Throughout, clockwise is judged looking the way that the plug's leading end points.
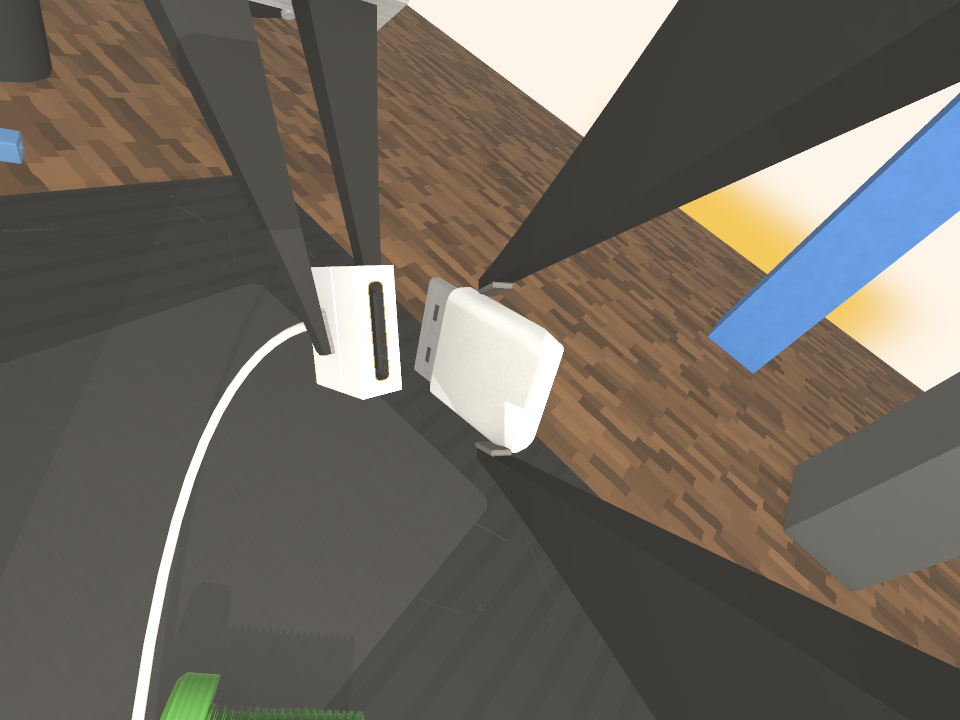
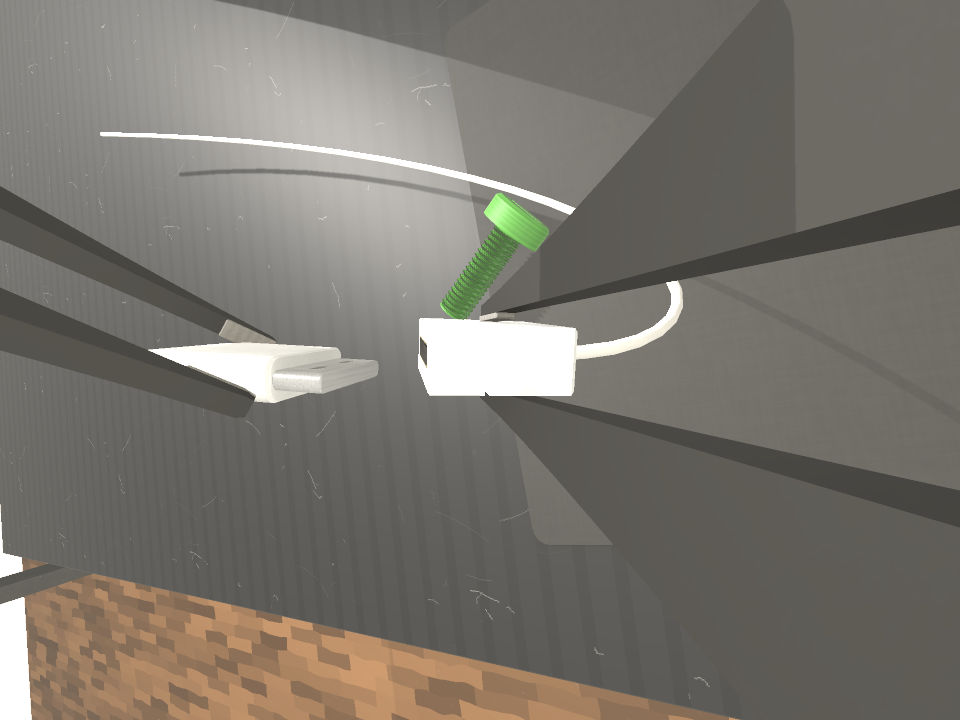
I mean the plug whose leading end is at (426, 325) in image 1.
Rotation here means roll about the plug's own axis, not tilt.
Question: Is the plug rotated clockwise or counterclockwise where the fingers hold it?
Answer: Counterclockwise
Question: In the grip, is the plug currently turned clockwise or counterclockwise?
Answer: Counterclockwise
